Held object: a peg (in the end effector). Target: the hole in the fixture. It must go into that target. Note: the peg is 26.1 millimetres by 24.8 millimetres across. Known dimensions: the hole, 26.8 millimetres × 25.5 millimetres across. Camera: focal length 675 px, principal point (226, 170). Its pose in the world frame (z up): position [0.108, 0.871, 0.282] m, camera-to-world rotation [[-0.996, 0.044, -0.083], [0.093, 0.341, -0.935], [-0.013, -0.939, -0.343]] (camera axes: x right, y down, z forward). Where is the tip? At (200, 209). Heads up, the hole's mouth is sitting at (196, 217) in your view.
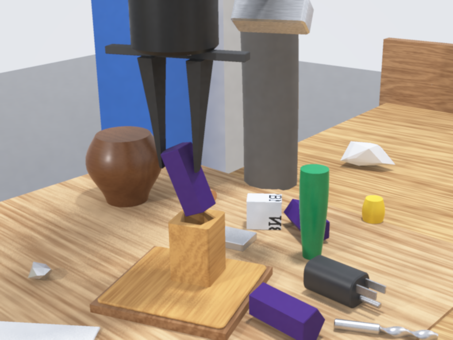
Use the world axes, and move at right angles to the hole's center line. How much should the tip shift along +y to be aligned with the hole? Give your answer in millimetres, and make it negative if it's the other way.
-0.9
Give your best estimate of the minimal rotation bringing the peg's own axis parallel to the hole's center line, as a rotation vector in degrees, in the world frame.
[-9, -19, 0]
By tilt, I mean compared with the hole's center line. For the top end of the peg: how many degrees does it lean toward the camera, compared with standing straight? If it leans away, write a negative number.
-9°
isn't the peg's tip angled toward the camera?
yes
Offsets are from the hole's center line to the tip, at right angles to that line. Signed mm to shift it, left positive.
2.7 mm
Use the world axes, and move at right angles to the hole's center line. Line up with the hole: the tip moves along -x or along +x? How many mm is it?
+x, 2.7 mm
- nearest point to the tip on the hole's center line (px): (196, 209)
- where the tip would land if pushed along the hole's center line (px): (200, 217)
